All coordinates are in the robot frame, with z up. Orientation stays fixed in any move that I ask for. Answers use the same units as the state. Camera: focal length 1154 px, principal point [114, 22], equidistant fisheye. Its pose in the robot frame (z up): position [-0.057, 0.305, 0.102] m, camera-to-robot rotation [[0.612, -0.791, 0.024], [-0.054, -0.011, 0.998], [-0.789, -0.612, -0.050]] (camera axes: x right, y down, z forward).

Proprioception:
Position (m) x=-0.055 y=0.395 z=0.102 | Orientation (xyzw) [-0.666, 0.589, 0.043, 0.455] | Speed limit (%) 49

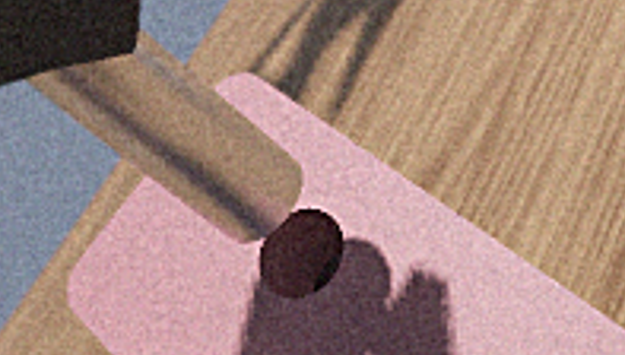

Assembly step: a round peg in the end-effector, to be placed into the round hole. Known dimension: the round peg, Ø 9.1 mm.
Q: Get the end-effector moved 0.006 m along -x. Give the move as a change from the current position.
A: x=-0.006 y=0.000 z=0.000
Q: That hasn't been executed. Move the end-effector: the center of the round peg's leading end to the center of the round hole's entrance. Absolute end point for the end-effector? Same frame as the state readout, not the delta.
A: x=-0.057 y=0.404 z=0.093
